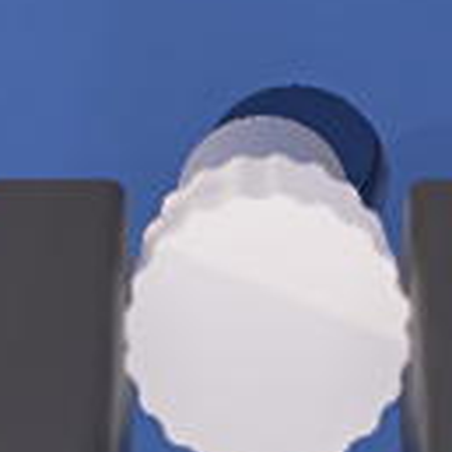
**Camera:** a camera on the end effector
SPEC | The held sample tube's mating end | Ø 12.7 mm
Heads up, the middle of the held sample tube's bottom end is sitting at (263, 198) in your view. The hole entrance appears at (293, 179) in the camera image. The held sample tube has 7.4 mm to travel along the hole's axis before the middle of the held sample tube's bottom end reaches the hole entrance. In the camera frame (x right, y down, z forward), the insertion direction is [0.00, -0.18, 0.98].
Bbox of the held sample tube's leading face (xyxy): [186, 123, 339, 273]
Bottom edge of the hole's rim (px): (293, 272)
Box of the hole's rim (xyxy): [198, 85, 388, 272]
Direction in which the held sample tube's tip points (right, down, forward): [0.00, -0.17, 0.98]
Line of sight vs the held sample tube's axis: 10 deg
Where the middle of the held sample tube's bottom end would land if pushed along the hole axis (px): (262, 181)
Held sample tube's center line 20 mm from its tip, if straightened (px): (265, 252)
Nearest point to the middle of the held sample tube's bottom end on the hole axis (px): (295, 196)
